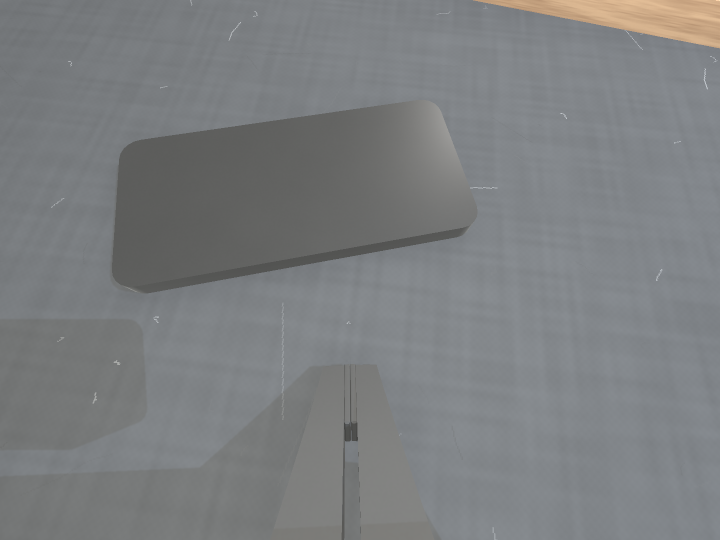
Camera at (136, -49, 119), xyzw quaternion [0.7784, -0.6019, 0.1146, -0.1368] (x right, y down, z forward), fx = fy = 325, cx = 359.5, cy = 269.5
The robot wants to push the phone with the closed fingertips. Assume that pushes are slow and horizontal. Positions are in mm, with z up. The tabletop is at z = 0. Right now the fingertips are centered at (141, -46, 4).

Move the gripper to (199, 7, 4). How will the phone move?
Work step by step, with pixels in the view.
The push goes from (350, 372) to (263, 196).
In the view, it goes mostly up.
The center of mass is at (295, 187).
The push's line passes left of the center of mass.
Pushing up, left of the center of mass, turns it clockwise.
Answer: It slides, and turns clockwise by about 20° (seen from above).

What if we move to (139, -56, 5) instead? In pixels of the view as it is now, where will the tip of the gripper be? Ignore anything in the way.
(377, 386)

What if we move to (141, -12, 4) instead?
(255, 346)
